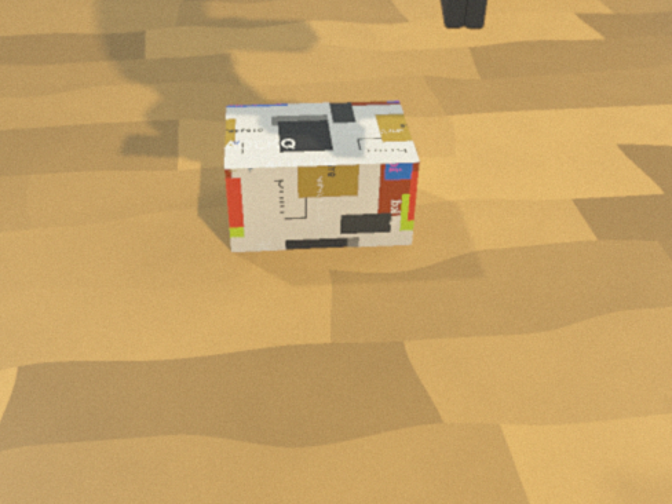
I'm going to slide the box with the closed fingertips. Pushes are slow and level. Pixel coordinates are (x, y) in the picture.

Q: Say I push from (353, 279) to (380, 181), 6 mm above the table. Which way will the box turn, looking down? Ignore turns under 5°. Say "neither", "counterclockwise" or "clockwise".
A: counterclockwise
